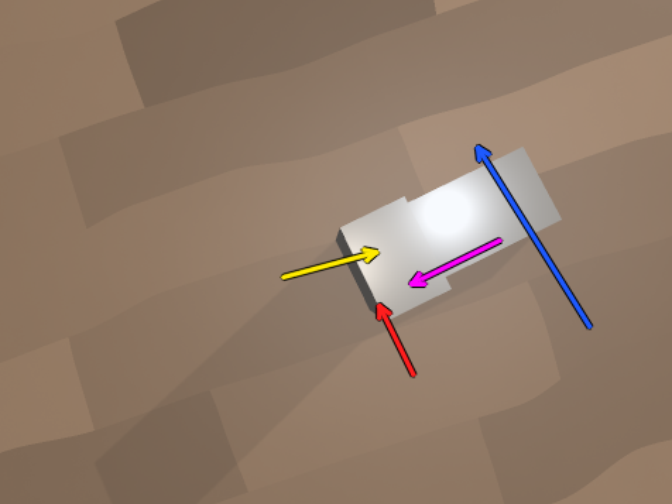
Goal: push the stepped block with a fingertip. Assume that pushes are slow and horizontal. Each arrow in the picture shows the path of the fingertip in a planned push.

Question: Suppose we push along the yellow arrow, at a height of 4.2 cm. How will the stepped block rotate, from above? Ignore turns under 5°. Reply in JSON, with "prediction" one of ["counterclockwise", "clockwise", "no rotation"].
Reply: {"prediction": "no rotation"}
